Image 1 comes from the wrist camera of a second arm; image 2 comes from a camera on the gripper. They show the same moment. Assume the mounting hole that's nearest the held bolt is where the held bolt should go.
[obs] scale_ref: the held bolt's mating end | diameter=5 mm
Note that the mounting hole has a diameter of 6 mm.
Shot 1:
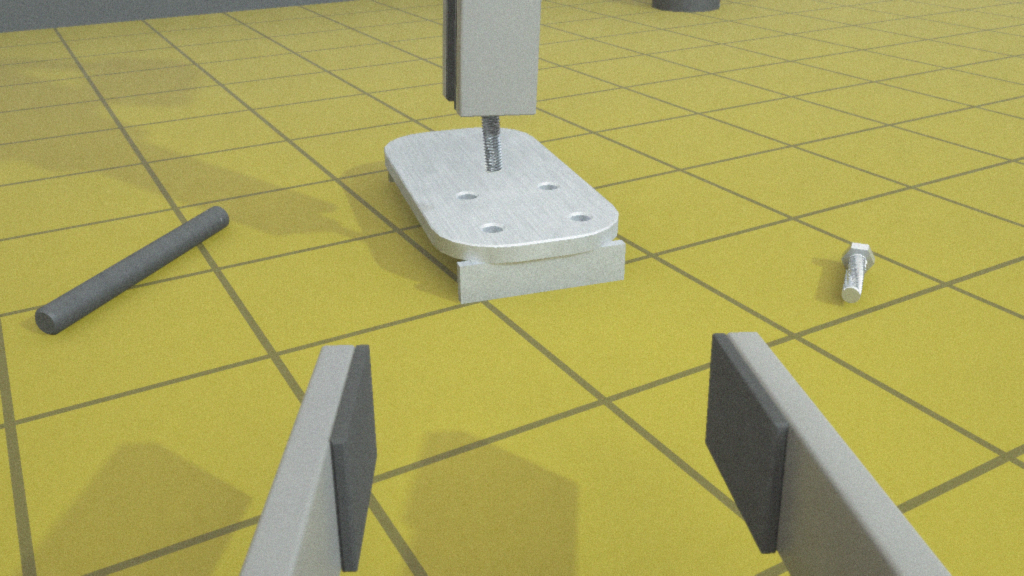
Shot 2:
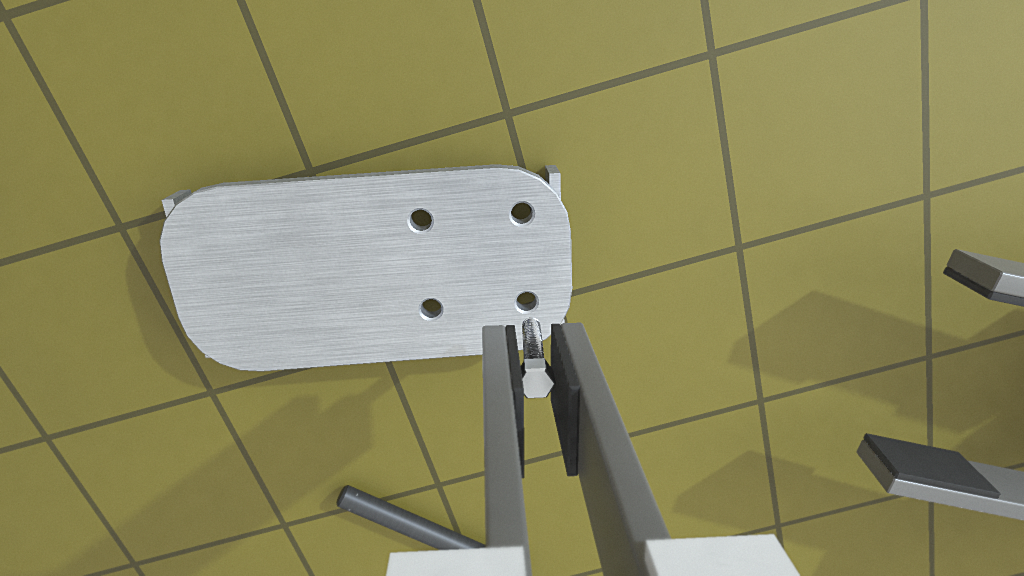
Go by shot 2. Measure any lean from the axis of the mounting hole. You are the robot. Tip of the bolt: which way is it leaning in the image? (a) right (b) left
a
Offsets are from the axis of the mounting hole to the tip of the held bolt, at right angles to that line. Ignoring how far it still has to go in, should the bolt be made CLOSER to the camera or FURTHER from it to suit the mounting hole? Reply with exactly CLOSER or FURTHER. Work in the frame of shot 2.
FURTHER
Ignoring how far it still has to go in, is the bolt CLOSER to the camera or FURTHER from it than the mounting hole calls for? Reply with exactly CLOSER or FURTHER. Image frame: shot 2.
CLOSER
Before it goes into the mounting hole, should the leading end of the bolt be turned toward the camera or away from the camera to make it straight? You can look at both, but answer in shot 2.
away
